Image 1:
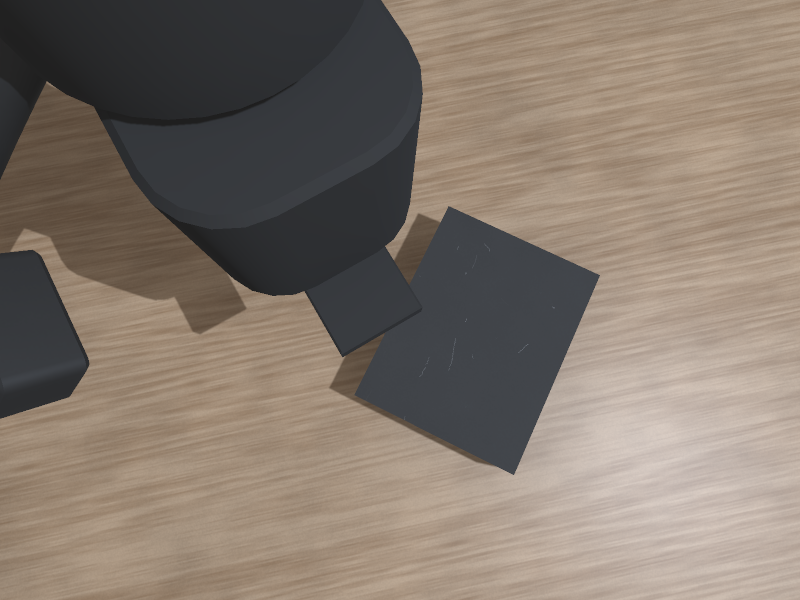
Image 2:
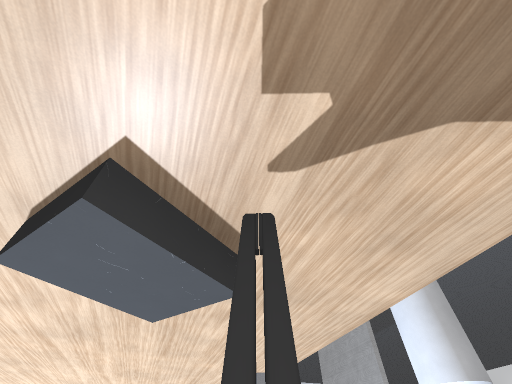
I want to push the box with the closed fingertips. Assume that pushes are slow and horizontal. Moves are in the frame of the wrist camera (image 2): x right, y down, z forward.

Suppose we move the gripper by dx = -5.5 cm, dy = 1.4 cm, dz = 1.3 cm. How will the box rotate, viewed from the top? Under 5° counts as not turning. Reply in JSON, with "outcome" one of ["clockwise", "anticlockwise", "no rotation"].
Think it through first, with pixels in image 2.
The push goes from [258, 215] to [135, 244].
In image 2, it goes mostly left.
The center of mass is at [136, 259]. Projected to the push's height, it's at [130, 272].
The push's line passes above the center of mass.
Pushing left, above the center of mass, turns it counterclockwise.
Answer: {"outcome": "anticlockwise"}
